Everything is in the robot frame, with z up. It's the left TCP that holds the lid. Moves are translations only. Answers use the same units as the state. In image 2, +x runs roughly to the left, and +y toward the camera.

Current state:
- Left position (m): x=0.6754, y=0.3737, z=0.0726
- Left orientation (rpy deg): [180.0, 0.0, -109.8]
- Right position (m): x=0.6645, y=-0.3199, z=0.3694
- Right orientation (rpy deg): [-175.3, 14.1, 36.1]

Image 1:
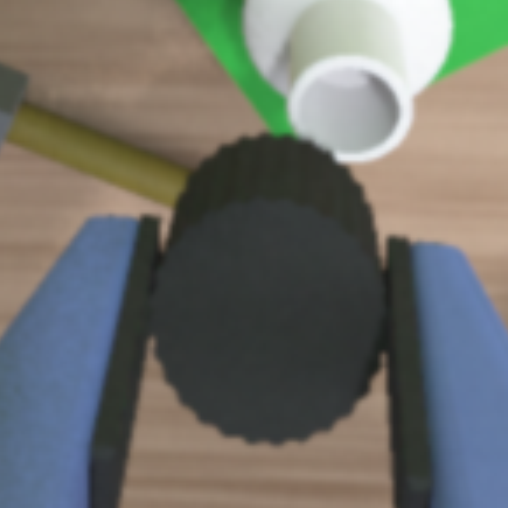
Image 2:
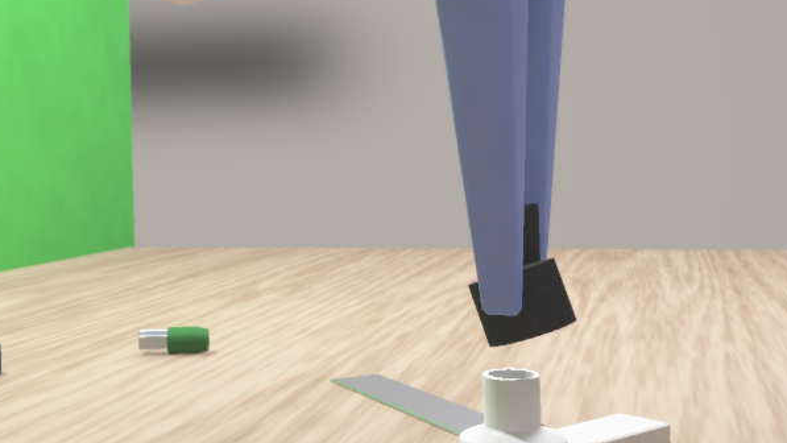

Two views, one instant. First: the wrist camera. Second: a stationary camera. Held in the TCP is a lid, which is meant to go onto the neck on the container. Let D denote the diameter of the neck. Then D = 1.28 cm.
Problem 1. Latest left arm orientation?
[180.0, 0.0, -109.8]
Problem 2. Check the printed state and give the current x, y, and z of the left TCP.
x=0.6754, y=0.3737, z=0.0726
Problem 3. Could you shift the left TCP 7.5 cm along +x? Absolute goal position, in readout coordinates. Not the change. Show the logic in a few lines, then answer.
Now at x=0.6754, y=0.3737, z=0.0726
Move by x=0.0750, y=0.0000, z=0.0000
x: 0.6754 + 0.0750 = 0.7504
y: 0.3737 + 0.0000 = 0.3737
z: 0.0726 + 0.0000 = 0.0726
Final answer: x=0.7504, y=0.3737, z=0.0726
